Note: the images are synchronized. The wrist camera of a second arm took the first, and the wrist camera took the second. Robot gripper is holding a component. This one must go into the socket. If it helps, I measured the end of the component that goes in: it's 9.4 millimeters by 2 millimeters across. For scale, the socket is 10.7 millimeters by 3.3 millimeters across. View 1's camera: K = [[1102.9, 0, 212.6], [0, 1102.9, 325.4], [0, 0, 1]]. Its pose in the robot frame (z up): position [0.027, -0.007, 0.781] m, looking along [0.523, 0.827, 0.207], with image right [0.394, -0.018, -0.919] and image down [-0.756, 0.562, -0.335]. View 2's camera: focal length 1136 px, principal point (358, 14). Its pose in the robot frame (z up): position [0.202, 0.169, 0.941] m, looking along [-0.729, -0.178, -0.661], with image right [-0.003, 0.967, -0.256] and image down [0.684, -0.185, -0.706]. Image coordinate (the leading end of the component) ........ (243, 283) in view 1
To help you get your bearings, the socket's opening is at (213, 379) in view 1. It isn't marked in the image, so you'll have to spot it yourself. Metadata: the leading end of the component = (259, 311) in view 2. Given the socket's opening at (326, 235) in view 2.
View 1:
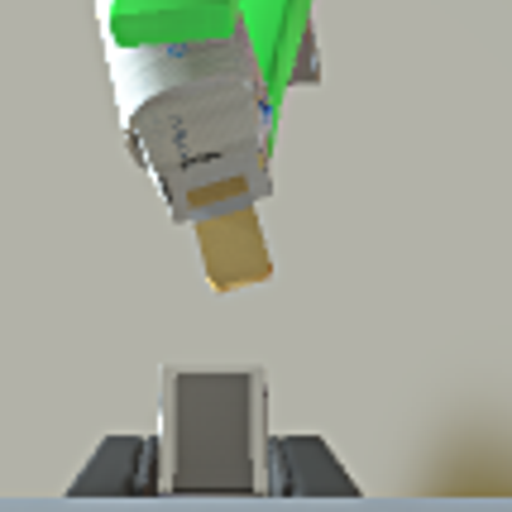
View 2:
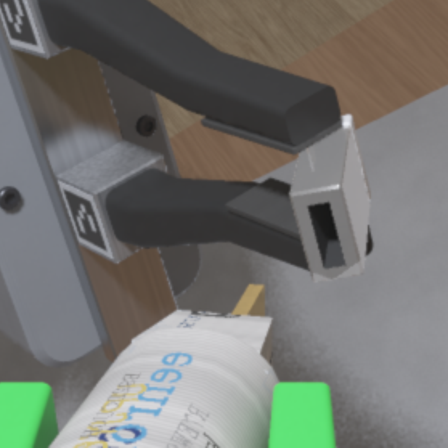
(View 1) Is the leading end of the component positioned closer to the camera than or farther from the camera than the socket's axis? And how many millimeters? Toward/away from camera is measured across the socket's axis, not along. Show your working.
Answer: View 1: tip at (243, 283), socket at (213, 379)
View 2: tip at (259, 311), socket at (326, 235)
Let g be the gap along the axis, d the offset away from view 1's camera, and s the offset to the right in view 1
s ≈ 4.5 mm
In view 1 it looks 13.7 mm out along the axis: 0.83 g - 0.56 d + 0.01 s = 13.7
In view 2 it looks -7.6 mm across the axis (right is positive): 0.94 d + 0.34 s = -7.6
Solving: g = 9.9 mm, d = -9.7 mm
So: 9.7 mm closer
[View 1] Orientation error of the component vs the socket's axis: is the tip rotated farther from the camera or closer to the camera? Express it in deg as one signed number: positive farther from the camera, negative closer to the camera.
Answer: 3
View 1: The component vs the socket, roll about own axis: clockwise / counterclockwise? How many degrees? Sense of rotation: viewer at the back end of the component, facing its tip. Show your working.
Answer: Across its tip, its midline runs from (217, 291) to (268, 276)
Matched to the socket, that would run from (217, 287) to (268, 279)
So it's rolled about 13° clockwise
So: 13° clockwise
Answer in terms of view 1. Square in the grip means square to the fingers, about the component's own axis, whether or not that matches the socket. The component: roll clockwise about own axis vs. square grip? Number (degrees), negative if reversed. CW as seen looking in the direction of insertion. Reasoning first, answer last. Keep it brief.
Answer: Across its tip, its midline runs from (217, 291) to (268, 276)
Square in the fingers, that would run from (217, 290) to (268, 276)
So it's rolled about 1° clockwise
So: 1
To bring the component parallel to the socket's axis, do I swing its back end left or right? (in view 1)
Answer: right
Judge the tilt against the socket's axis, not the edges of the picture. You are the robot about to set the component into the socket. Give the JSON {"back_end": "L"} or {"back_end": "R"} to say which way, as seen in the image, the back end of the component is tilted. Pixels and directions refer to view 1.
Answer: {"back_end": "L"}
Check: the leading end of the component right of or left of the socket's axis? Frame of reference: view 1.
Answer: right
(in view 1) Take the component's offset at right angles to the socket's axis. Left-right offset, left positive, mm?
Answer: -4.5 mm
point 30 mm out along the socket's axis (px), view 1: (213, 225)
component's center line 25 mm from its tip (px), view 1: (208, 157)
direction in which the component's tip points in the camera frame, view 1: [0.20, 0.81, -0.56]
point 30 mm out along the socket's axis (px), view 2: (306, 368)
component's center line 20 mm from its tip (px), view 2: (222, 380)
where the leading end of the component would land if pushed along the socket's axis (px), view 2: (268, 271)
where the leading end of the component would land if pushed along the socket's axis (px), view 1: (244, 339)
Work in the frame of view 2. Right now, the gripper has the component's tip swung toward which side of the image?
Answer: Right
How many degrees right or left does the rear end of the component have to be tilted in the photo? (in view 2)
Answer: 7° right.
